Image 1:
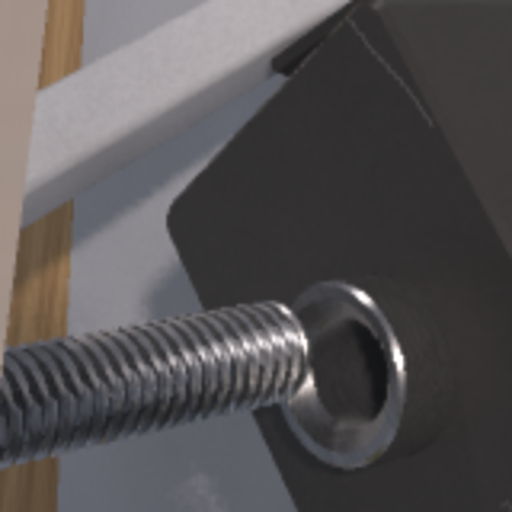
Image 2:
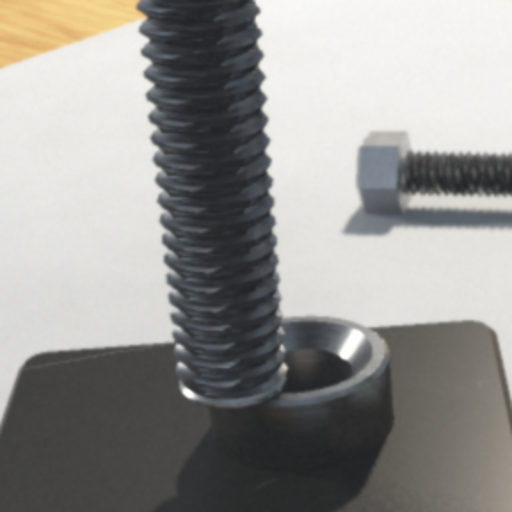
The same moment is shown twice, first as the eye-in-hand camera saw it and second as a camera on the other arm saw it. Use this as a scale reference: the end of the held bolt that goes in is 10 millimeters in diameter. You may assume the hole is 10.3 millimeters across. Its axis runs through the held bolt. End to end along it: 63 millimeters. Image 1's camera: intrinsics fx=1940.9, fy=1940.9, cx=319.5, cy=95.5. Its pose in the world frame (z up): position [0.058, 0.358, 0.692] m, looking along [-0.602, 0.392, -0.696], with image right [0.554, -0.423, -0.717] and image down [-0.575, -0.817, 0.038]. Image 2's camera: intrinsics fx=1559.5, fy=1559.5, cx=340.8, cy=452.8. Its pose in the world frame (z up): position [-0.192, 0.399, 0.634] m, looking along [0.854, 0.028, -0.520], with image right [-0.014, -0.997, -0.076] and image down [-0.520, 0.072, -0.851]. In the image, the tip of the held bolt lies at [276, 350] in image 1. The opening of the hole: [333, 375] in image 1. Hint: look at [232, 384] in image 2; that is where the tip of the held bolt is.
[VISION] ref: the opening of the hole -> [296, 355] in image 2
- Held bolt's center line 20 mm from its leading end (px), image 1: [114, 384]
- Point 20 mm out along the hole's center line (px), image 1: [166, 407]
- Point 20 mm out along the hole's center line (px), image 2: [274, 150]
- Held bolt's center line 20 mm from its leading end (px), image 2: [213, 172]
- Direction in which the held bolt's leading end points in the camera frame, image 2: [0.05, 0.86, 0.51]
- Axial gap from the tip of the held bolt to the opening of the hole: 0.3 mm
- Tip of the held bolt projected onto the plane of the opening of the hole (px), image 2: [233, 387]
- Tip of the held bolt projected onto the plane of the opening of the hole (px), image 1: [278, 350]
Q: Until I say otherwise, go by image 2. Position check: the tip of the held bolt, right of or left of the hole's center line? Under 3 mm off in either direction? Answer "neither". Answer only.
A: Left
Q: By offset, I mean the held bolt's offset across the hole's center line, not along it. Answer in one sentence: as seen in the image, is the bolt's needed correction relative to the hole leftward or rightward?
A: Its needed correction is rightward.
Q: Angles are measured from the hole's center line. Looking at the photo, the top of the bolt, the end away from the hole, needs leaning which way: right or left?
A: left
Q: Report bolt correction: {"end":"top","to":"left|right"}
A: {"end":"top","to":"left"}
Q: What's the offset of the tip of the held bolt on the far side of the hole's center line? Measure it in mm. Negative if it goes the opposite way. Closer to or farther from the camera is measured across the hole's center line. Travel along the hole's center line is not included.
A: -4.7
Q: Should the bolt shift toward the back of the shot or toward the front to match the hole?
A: Toward the back
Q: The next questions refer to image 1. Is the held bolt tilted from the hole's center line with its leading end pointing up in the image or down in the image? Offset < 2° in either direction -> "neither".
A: neither
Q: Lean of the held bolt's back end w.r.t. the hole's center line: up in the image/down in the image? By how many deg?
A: Down, 1°
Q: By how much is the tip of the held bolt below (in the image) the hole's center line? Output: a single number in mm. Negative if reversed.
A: -3.2
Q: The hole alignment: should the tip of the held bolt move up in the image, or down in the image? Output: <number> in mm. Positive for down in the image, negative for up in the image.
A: 3.2
